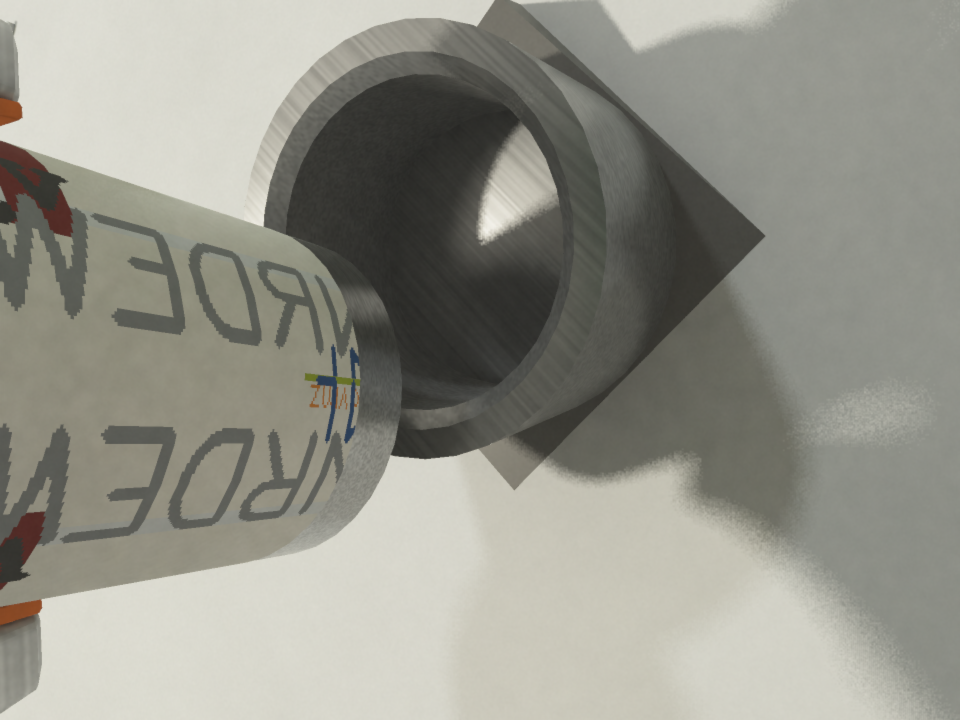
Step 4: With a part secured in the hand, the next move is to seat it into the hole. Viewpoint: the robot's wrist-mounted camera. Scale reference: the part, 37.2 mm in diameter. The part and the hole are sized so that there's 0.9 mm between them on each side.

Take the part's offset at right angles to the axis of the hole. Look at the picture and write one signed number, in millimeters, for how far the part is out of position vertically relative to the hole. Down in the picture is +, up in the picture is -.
+16 mm
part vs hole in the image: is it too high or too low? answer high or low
low
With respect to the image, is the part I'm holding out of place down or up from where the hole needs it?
down
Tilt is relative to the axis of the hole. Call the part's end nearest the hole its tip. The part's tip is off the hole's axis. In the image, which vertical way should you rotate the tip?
Up
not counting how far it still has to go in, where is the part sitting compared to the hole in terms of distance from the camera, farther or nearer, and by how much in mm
farther, 16 mm
